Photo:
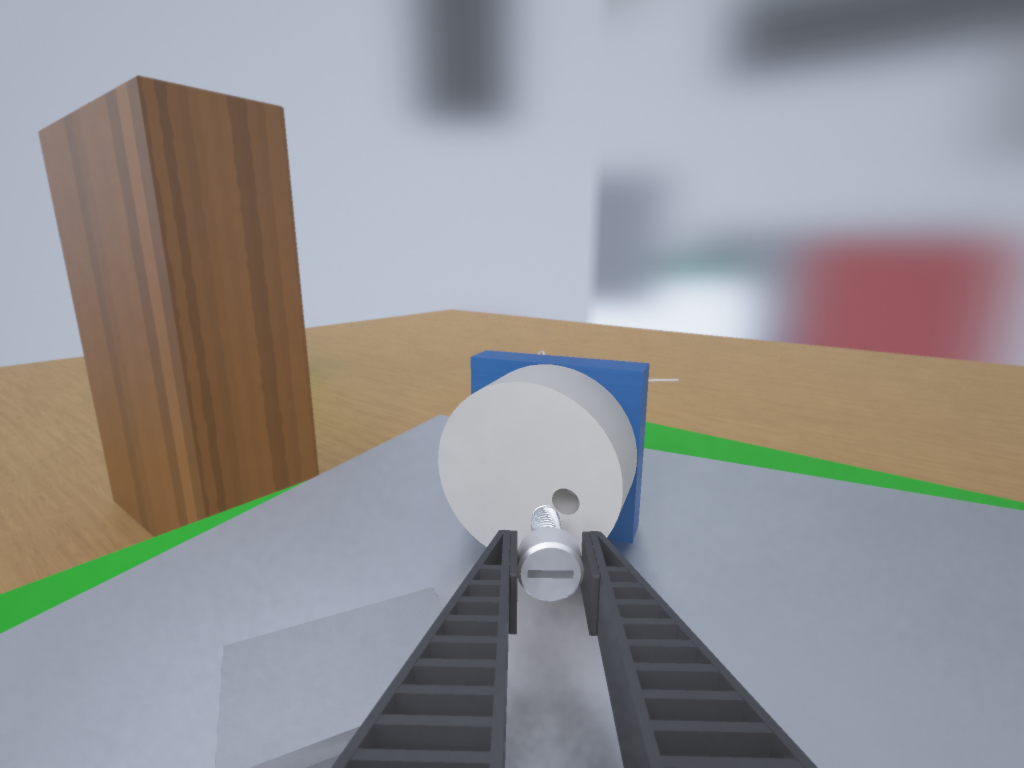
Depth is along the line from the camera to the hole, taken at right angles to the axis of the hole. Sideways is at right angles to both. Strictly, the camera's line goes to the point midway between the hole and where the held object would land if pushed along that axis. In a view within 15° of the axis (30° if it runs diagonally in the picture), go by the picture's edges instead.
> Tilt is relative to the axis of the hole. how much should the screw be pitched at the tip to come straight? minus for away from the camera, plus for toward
+11°
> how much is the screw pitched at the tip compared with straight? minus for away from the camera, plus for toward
-11°
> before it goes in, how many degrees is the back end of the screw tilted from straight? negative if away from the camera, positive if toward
+11°
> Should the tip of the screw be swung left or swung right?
It should be swung right.
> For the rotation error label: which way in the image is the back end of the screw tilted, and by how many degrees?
Right, 18°
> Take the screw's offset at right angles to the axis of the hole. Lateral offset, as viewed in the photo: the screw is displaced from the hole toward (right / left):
Left
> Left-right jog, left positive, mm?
-2.9 mm
